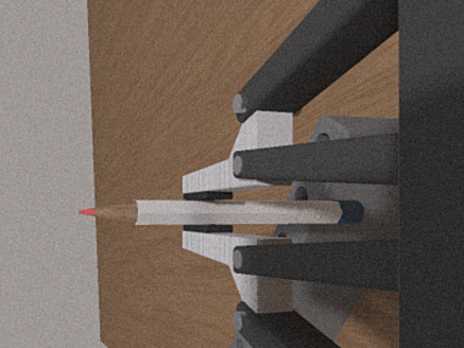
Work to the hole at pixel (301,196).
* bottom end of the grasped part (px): (357, 212)
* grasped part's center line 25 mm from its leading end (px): (299, 212)
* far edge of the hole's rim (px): (294, 197)
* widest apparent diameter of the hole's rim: 21 px
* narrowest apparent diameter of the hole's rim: 13 px

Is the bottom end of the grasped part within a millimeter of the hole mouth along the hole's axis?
no
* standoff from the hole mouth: 3 mm
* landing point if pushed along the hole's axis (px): (364, 211)
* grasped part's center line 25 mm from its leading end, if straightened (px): (298, 213)

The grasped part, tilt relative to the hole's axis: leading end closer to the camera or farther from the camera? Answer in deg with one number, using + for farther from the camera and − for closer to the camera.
1

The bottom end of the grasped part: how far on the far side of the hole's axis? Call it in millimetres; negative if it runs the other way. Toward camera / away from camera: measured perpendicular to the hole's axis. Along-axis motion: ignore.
-37
